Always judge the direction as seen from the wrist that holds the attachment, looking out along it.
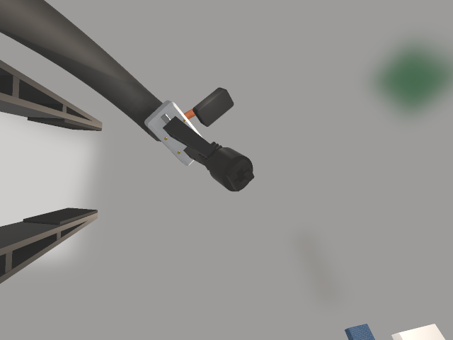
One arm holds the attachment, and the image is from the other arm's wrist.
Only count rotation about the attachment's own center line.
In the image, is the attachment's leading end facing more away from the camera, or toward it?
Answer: Toward
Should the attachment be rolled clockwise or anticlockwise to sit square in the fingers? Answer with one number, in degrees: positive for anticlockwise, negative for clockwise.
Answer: -8
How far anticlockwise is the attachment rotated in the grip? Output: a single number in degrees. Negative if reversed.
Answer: +8
